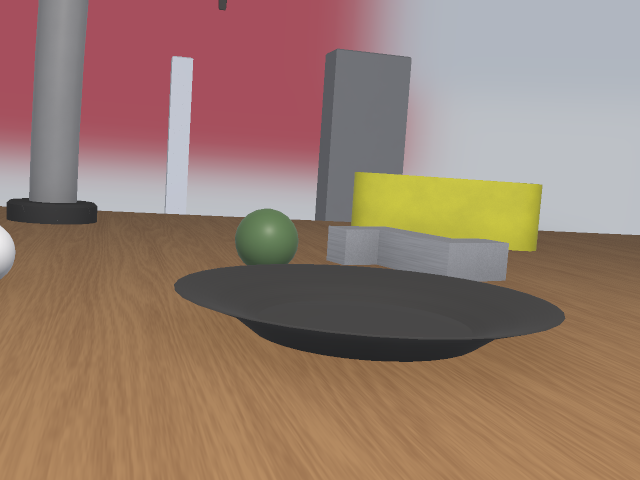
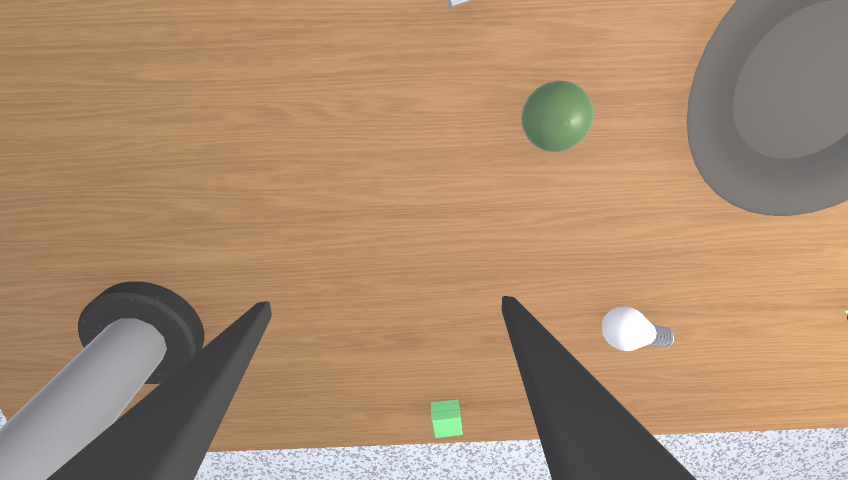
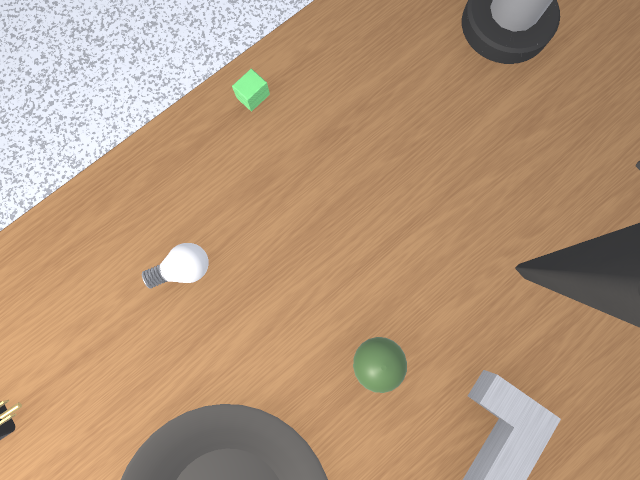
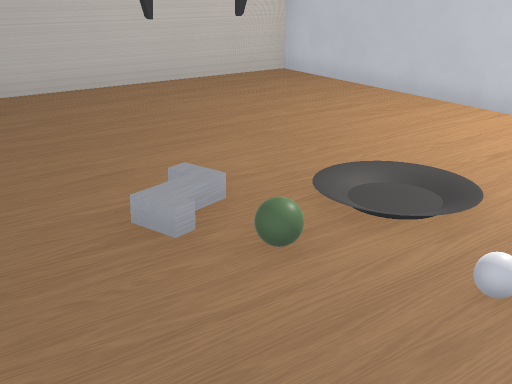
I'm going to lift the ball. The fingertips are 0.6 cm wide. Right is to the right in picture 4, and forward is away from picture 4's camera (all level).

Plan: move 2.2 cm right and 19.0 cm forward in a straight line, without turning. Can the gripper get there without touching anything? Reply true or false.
true
